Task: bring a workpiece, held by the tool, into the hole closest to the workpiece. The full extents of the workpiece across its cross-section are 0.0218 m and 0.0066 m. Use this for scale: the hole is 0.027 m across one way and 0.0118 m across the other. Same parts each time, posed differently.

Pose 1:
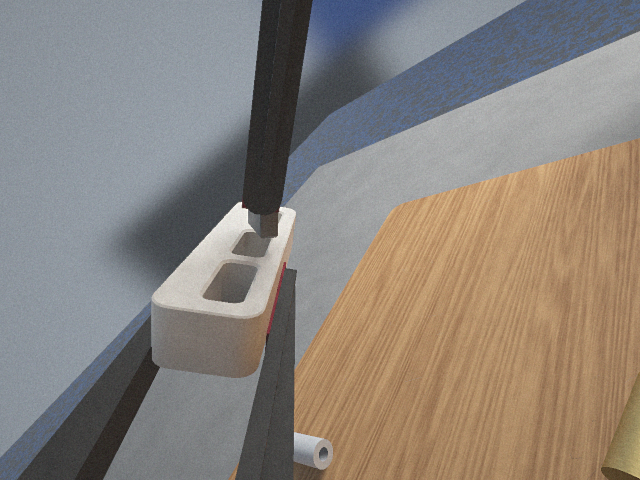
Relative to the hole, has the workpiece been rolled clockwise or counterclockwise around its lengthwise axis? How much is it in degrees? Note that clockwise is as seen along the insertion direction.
counterclockwise, 23 degrees

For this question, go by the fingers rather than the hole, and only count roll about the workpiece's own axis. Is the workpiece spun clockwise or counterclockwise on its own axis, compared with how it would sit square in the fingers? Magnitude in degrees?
counterclockwise, 13 degrees

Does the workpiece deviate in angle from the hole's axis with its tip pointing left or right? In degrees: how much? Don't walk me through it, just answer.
right, 5 degrees

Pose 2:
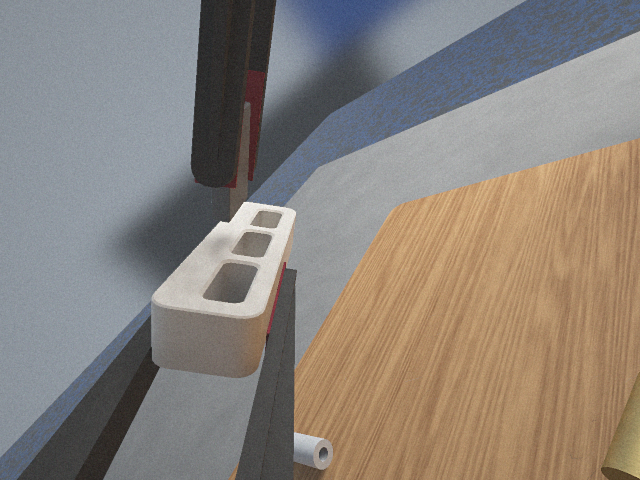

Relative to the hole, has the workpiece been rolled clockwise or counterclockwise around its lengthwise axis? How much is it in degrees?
clockwise, 4 degrees

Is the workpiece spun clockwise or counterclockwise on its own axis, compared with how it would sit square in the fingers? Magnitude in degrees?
clockwise, 4 degrees

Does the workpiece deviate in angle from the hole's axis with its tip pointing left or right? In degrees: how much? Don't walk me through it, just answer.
right, 2 degrees

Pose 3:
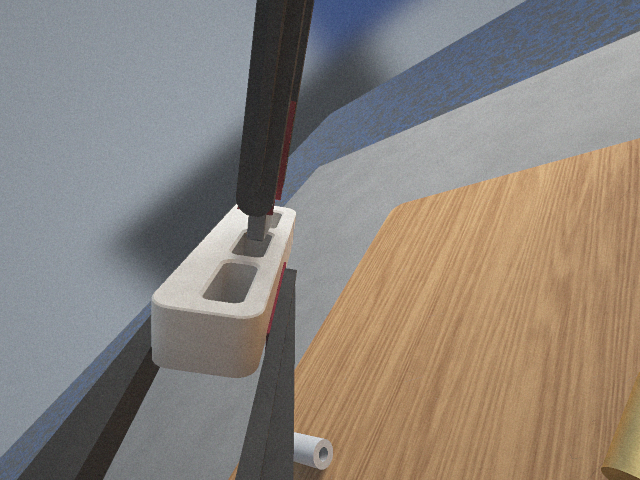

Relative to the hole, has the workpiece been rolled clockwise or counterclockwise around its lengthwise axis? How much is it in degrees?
0 degrees

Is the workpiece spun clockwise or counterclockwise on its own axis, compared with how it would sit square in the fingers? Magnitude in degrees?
0 degrees

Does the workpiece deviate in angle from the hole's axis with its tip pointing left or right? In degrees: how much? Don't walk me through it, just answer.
0 degrees

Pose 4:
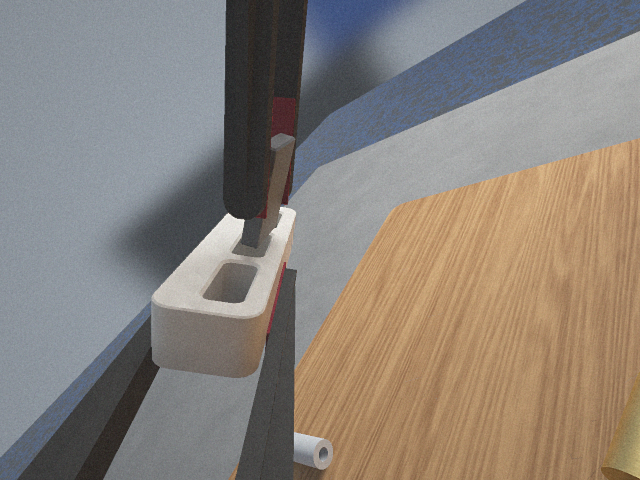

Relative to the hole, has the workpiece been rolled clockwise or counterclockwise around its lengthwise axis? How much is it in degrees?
clockwise, 10 degrees

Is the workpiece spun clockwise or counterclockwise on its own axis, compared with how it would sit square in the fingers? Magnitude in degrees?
counterclockwise, 1 degree

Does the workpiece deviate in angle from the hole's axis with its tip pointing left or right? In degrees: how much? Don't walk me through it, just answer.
left, 5 degrees

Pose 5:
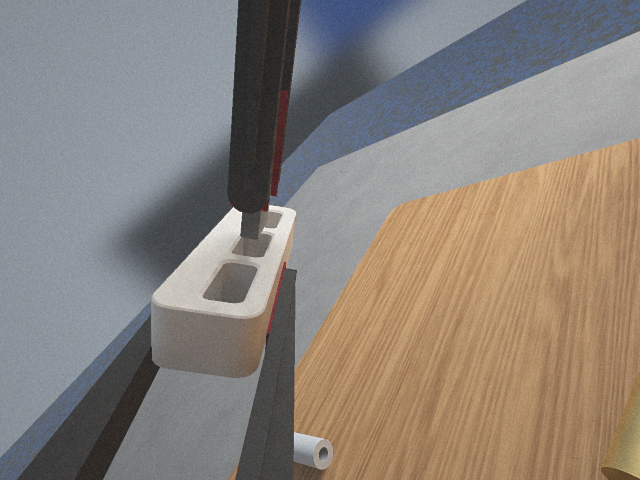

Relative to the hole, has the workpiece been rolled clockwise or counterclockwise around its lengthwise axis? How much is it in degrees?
0 degrees

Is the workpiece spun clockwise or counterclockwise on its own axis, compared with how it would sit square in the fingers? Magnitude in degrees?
0 degrees

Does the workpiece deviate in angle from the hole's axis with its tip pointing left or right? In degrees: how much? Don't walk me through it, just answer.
0 degrees

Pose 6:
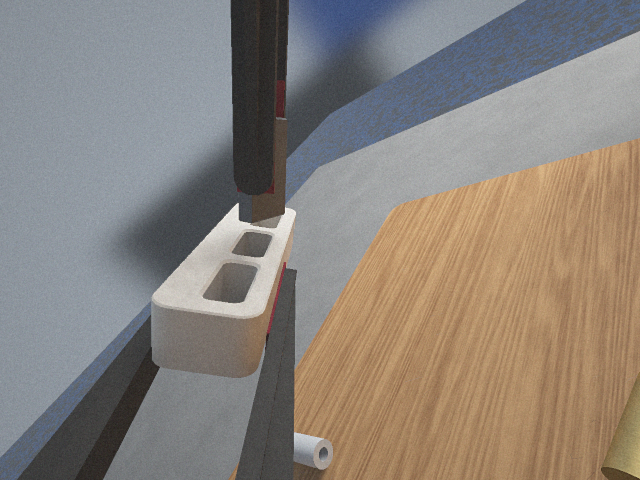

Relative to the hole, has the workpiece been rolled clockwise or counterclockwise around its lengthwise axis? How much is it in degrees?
clockwise, 27 degrees

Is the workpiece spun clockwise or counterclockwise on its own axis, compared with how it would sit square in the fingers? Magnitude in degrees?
clockwise, 27 degrees

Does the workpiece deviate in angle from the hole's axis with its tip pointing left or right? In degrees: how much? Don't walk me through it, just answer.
right, 5 degrees

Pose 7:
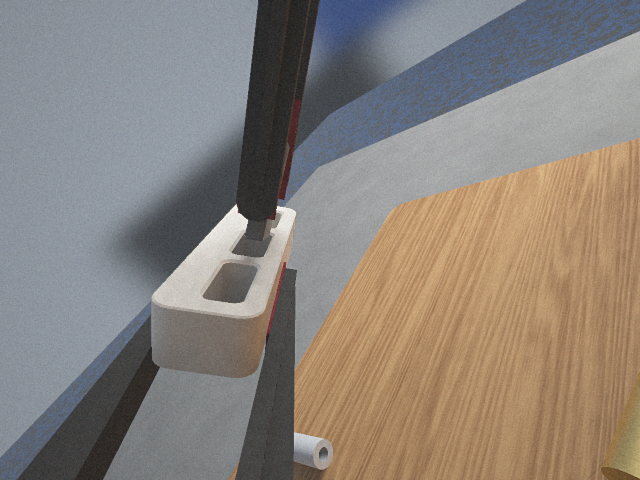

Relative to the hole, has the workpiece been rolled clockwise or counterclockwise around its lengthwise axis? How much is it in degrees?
0 degrees

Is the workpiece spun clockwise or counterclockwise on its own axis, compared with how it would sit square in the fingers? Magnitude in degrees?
clockwise, 1 degree

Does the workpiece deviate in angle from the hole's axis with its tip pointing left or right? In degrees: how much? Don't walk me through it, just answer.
left, 7 degrees

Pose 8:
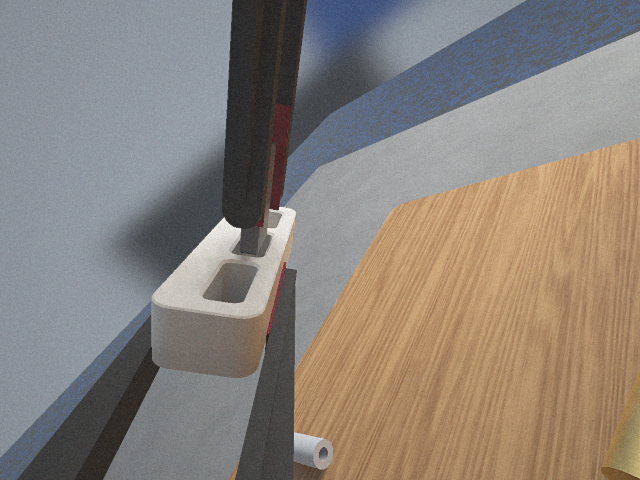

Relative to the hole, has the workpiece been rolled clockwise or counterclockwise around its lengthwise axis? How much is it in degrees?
0 degrees

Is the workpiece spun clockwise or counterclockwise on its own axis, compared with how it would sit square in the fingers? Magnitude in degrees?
counterclockwise, 6 degrees

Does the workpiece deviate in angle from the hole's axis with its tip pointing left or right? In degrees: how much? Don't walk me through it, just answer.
0 degrees
